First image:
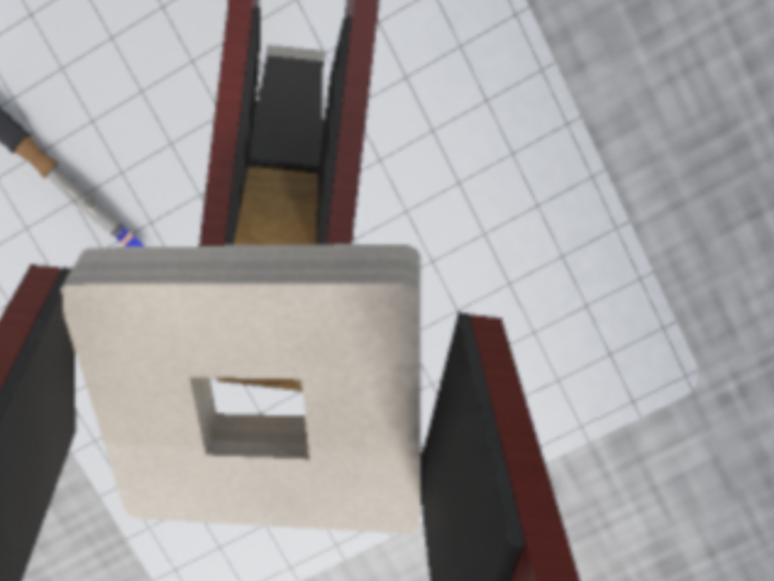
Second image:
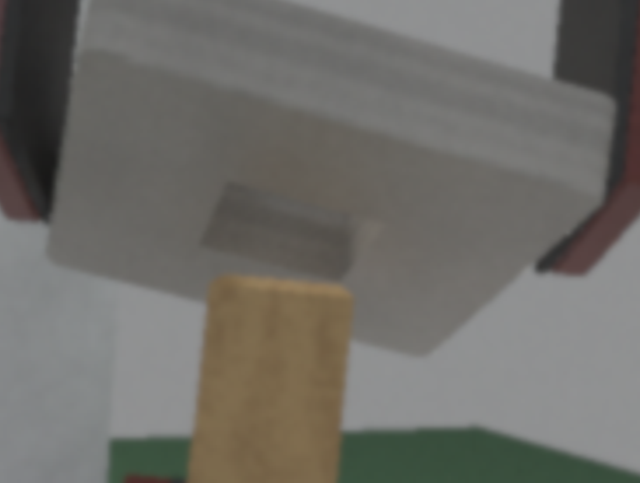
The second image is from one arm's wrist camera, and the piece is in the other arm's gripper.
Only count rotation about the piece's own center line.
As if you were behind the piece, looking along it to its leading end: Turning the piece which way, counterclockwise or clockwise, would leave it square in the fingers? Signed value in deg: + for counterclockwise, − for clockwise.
-11
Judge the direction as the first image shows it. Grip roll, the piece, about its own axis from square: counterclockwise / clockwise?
Counterclockwise
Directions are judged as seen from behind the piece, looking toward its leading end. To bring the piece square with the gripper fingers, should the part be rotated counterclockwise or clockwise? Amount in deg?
Clockwise, 11 degrees
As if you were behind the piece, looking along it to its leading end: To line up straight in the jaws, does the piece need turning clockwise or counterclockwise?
Clockwise
